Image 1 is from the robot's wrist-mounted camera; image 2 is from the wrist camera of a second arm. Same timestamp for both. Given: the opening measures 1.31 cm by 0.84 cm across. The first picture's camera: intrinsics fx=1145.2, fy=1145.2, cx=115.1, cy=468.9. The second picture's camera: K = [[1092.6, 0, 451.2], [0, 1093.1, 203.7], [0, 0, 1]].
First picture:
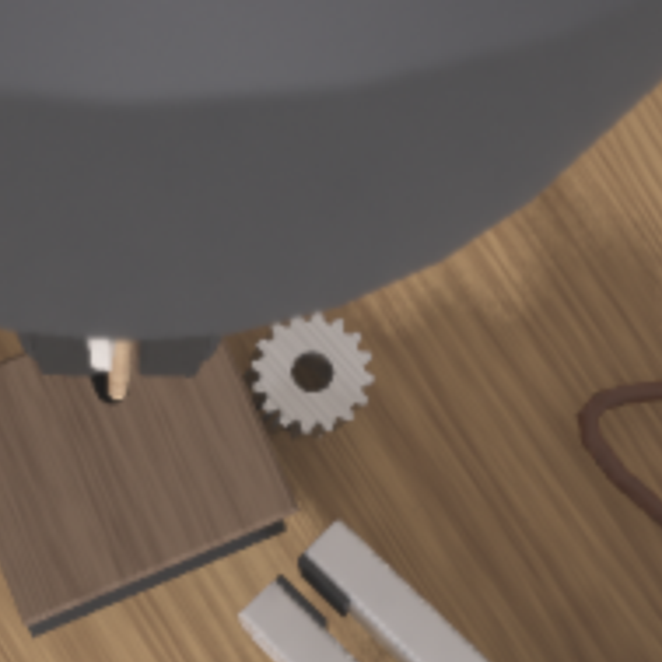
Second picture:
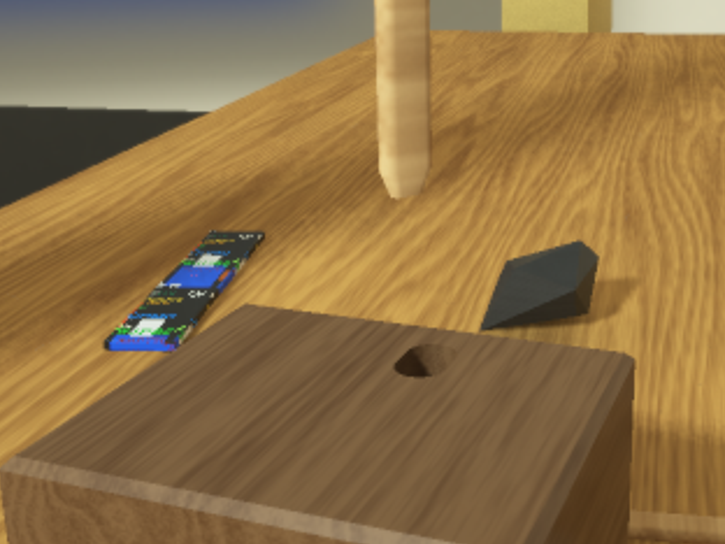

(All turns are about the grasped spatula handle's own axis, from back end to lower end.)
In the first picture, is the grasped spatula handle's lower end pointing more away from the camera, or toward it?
away
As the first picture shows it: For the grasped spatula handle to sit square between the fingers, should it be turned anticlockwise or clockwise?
anticlockwise
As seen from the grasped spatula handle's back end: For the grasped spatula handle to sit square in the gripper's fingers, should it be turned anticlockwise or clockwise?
anticlockwise
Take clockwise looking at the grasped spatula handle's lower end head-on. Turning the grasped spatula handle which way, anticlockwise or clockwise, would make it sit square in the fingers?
clockwise
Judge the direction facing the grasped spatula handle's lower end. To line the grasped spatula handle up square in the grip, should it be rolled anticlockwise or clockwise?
clockwise
